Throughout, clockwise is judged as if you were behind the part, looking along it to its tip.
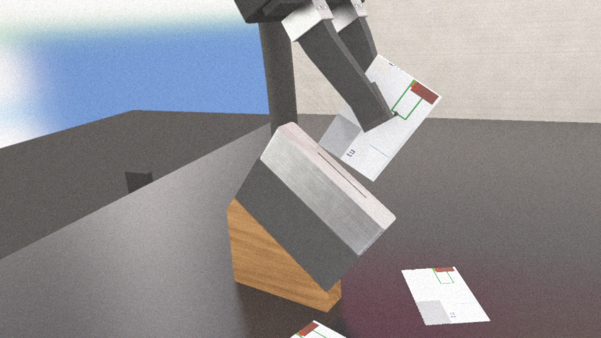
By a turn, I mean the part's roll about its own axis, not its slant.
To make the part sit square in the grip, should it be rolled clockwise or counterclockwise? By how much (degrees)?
clockwise, 15.8 deg
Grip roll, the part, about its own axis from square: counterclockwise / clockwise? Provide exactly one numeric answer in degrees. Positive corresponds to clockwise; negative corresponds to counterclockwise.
-15.8
